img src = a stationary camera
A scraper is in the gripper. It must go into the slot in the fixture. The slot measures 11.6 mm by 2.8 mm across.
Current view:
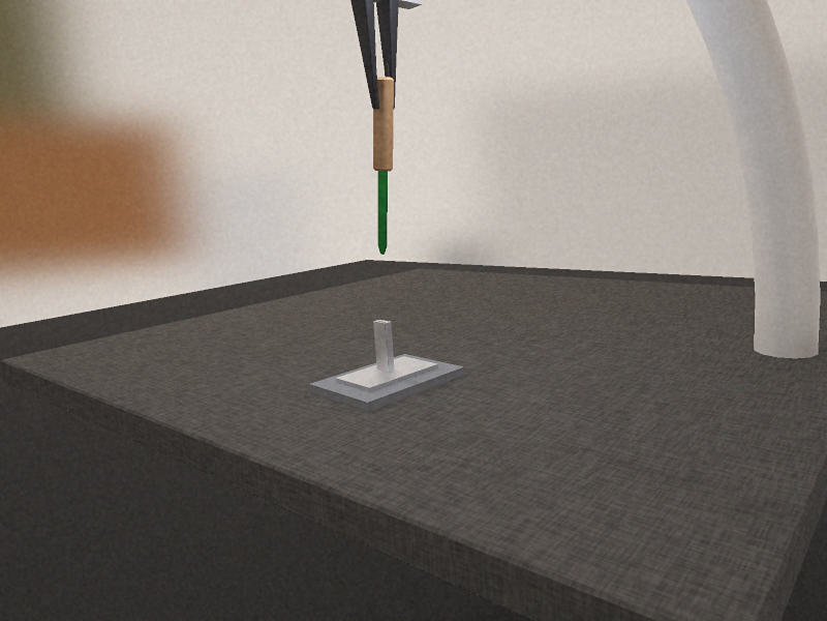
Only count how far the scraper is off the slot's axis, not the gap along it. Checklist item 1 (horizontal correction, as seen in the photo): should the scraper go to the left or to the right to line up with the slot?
Left
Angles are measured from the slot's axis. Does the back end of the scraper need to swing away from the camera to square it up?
Yes
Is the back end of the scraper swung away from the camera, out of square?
No
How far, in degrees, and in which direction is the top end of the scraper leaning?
4° to the right
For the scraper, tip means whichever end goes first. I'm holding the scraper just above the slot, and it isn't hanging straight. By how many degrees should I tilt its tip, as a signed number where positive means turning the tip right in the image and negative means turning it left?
4°
